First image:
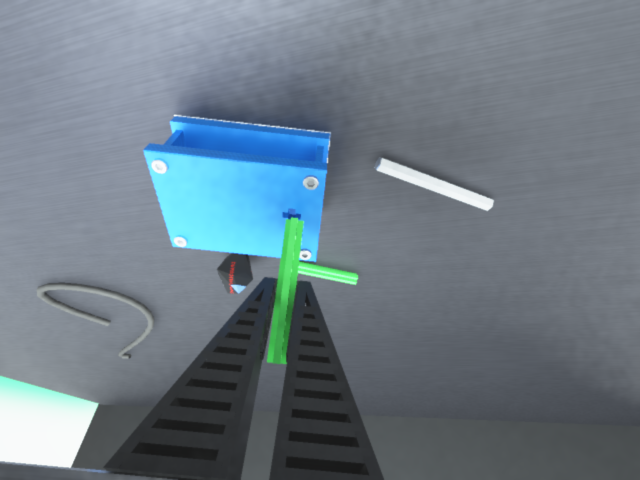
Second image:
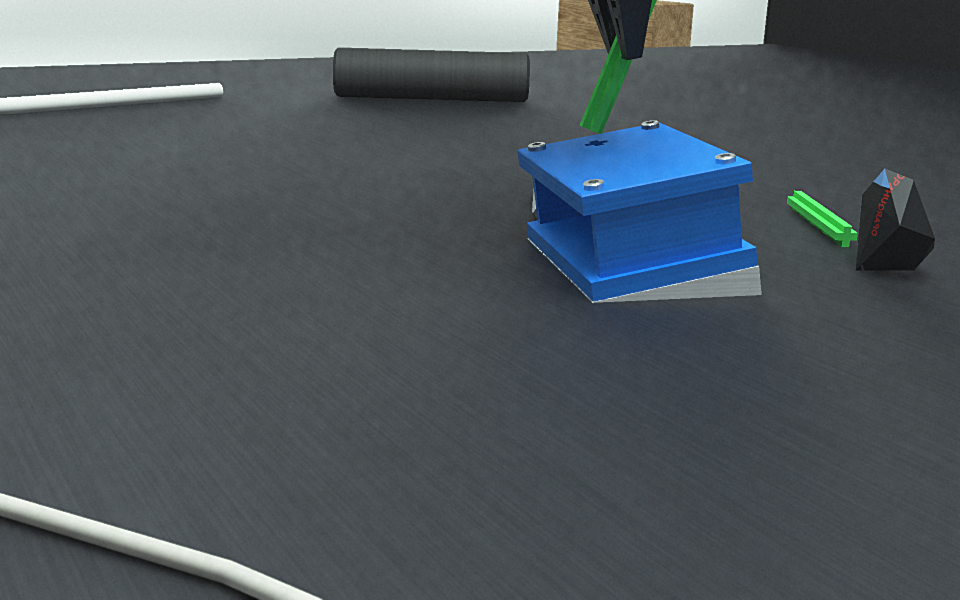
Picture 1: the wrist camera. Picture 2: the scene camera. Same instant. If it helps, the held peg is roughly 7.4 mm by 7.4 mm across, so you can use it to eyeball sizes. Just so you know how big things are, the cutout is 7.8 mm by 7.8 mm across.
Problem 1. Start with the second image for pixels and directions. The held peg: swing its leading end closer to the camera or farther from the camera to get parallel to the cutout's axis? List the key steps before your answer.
If it were straight, the held peg would be seen about 78° from end-on
It's seen about 88° from end-on
Its tail end leans 88 - 78 = 10° farther from the camera, so its leading end points closer to the camera
=> farther

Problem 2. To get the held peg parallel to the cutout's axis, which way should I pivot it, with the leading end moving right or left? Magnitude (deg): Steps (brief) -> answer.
Leading end at (590, 129)
20 mm back along its center line: (614, 72)
If it were straight, that would be at (584, 69)
The difference has a component of 29.9 px right
At about 3.12 px/mm, that's 29.9 / 3.12 = 9.6 mm
Its tail end leans asin(9.6 / 20) = 29° that way, so its leading end points left
=> right, 29°

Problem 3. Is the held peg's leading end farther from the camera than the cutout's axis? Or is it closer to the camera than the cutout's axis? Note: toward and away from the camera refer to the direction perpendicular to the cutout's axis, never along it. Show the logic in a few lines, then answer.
The second image: leading end at (590, 129), cutout at (596, 143)
The first image: leading end at (294, 220), cutout at (291, 215)
Let g be the gap along the axis, d the offset away from the second image's camera, and s the offset to the right in the second image
s ≈ -1.5 mm
In the second image it looks 4.5 mm out along the axis: 0.97 g + 0.23 d = 4.5
In the first image it looks 1.7 mm across the axis (right is positive): 0.98 d - 0.18 s = 1.7
Solving: g = 4.3 mm, d = 1.5 mm
=> farther

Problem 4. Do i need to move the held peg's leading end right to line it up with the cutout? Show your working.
Leading end at (590, 129), cutout at (596, 143)
Gap along the axis ≈ 4.3 mm
Pushed straight in, it lands at (591, 142)
Its miss has a component of 4.6 px left
Scale that way ≈ 3.06 px/mm
Offset = 4.6 / 3.06 = 1.5 mm
=> yes

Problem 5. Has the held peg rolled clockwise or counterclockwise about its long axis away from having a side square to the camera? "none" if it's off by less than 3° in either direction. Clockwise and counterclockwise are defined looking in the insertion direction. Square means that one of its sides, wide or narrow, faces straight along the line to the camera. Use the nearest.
counterclockwise
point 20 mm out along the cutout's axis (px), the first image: (285, 248)
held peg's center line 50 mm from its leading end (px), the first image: (279, 346)
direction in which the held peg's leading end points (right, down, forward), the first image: [0.10, -0.95, 0.28]
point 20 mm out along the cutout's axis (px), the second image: (590, 82)
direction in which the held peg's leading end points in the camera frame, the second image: [-0.36, 0.91, 0.22]
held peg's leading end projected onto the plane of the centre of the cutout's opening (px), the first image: (296, 214)
